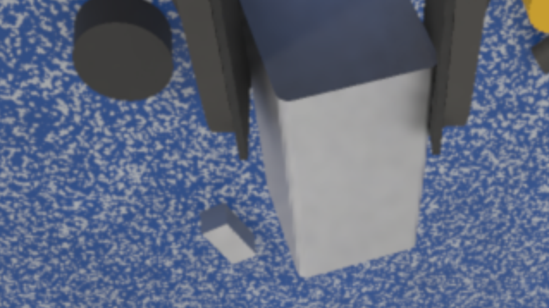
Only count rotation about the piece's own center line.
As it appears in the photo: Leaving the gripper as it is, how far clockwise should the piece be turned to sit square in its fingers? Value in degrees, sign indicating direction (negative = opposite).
16
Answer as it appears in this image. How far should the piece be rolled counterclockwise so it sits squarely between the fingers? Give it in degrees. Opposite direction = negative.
-16
